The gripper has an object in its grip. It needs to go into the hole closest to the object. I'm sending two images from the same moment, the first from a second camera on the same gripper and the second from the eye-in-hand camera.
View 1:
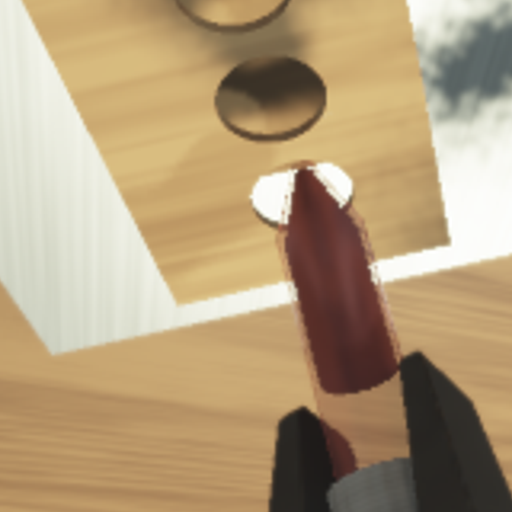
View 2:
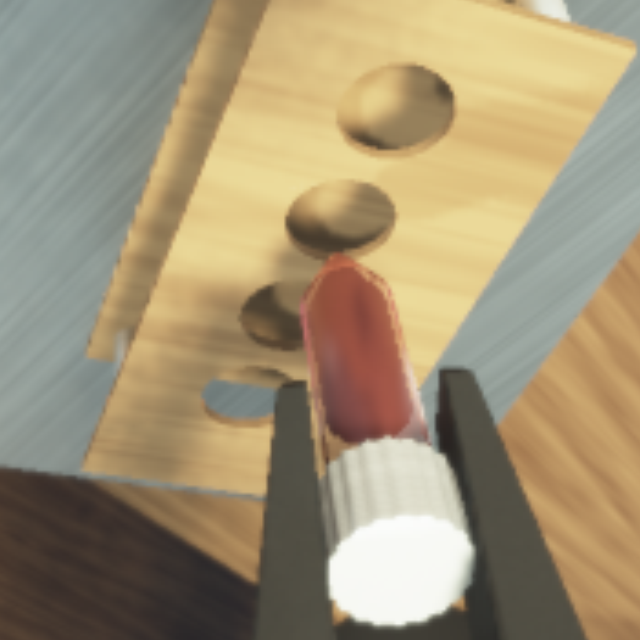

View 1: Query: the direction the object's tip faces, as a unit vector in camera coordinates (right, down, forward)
[-0.25, -0.88, 0.40]

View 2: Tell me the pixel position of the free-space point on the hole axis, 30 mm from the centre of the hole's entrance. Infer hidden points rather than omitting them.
[372, 432]

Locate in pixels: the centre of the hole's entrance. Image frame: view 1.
[271, 101]

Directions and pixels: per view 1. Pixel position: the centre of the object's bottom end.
[302, 166]

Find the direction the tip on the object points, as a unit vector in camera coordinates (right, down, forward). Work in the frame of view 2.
[-0.13, -0.58, 0.81]

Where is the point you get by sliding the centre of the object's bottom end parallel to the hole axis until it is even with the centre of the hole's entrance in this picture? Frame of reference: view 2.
[330, 204]

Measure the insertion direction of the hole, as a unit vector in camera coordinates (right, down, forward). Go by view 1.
[-0.14, -0.80, 0.59]

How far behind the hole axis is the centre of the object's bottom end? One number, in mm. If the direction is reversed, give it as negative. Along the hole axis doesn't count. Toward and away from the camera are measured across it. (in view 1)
2

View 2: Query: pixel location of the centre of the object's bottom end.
[338, 262]

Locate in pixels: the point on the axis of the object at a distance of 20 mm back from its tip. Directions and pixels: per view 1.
[345, 327]

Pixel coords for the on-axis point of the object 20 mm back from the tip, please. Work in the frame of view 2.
[361, 373]

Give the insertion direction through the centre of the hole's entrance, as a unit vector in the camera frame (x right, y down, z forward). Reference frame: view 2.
[-0.12, -0.75, 0.65]

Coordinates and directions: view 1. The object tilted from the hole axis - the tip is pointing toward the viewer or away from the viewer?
Toward

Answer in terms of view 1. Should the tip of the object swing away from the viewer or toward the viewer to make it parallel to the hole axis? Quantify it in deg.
12 deg away

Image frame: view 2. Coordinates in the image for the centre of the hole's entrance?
[340, 221]

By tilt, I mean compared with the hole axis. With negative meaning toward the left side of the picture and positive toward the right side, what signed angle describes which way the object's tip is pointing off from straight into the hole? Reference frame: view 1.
-6°

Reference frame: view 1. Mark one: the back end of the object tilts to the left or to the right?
right

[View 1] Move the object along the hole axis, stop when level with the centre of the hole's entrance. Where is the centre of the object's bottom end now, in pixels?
[293, 110]

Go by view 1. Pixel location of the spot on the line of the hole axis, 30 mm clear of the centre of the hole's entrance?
[298, 307]
